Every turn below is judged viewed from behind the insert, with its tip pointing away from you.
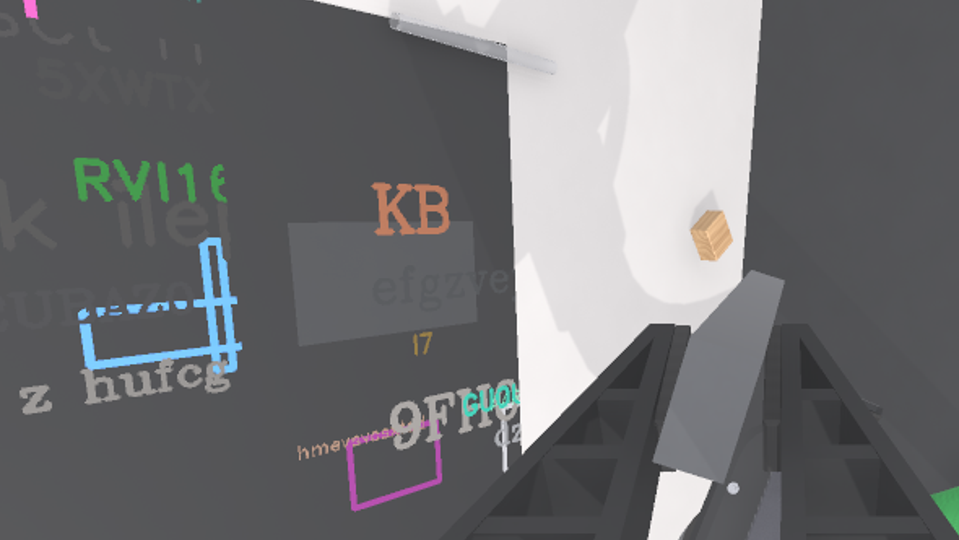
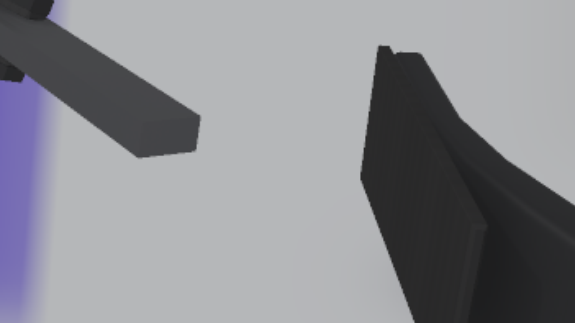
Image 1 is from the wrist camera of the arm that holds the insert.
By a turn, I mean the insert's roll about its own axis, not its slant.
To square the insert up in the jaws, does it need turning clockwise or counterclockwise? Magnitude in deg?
Counterclockwise, 18 degrees
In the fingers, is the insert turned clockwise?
Yes
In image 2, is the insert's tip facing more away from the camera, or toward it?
Toward
